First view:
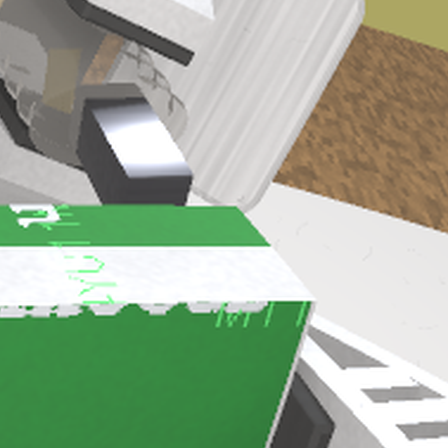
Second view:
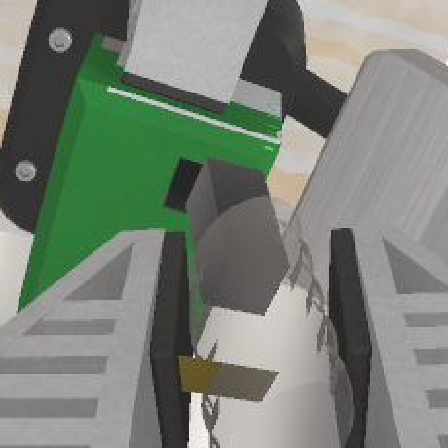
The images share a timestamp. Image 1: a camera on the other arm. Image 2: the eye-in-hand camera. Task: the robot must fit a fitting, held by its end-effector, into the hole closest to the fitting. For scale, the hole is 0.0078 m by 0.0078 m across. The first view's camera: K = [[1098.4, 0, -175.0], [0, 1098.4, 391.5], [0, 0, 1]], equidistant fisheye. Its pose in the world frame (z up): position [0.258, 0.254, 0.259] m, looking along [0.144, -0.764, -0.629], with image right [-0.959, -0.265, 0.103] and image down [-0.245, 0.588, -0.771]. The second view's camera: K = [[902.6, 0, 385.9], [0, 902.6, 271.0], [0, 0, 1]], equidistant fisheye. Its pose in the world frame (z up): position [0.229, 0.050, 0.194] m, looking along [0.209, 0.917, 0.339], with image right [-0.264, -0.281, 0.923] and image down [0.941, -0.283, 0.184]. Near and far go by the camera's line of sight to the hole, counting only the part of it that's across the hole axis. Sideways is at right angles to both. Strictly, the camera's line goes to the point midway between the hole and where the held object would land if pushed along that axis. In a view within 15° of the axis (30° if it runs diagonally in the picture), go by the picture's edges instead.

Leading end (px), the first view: (155, 206)
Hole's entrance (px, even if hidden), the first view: (110, 276)
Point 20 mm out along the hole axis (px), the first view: (48, 177)
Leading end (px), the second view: (223, 185)
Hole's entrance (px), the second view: (199, 191)
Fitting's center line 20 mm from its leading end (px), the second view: (249, 300)
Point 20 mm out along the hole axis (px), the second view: (191, 282)
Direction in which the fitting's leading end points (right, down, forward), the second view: [-0.26, -0.65, 0.72]
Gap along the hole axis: 12 mm
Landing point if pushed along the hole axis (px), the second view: (226, 137)
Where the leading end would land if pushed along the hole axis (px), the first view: (202, 268)
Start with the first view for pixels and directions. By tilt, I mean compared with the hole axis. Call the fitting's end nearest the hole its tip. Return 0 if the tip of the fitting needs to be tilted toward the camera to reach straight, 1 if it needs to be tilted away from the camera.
0
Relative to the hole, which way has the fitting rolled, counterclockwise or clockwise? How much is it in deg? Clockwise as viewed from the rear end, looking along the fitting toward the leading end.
Clockwise, 3°
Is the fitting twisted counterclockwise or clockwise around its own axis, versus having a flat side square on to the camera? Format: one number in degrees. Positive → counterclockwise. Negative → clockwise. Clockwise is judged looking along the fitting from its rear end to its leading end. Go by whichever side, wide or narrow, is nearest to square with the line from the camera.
34
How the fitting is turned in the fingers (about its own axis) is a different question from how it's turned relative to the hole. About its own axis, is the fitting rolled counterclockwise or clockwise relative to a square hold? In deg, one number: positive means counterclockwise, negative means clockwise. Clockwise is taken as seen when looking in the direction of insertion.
-24
